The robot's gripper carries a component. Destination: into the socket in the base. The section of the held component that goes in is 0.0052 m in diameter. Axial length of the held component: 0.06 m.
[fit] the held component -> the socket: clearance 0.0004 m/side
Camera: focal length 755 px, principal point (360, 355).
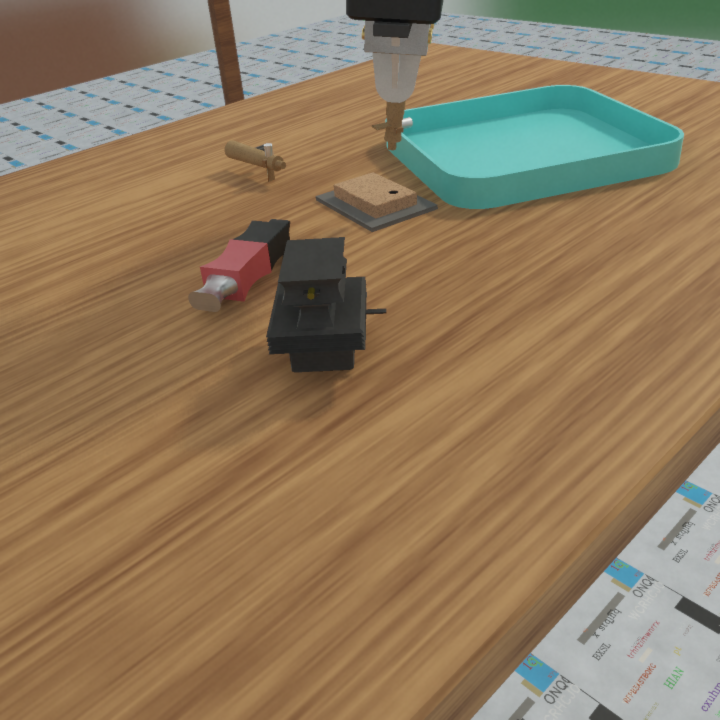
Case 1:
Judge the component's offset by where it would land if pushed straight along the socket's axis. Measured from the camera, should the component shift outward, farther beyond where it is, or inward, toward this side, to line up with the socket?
Inward
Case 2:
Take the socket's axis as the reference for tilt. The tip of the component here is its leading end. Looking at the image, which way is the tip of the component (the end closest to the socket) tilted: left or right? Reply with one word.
left
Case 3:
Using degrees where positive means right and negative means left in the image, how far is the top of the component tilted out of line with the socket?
7.5°
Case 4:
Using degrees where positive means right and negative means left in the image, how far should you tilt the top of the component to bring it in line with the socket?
-7.5°
